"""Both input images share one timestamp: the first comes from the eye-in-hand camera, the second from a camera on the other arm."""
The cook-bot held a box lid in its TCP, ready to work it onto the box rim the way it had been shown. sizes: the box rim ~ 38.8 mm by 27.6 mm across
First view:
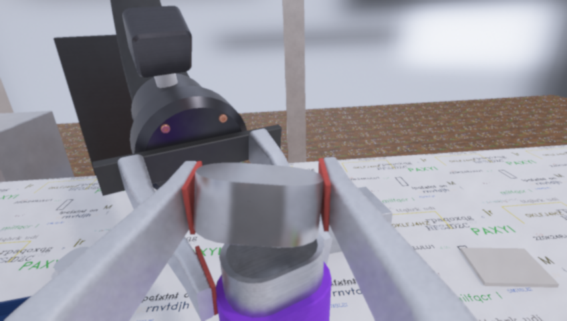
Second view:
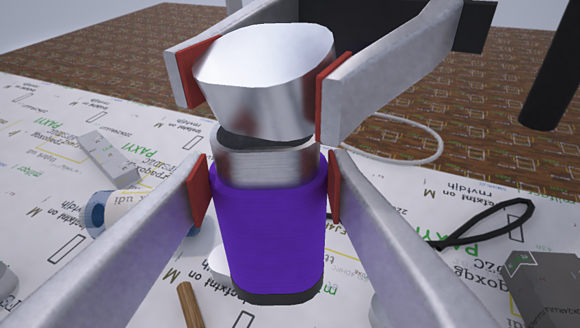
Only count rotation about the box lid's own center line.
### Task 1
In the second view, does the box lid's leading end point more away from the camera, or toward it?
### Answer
Away
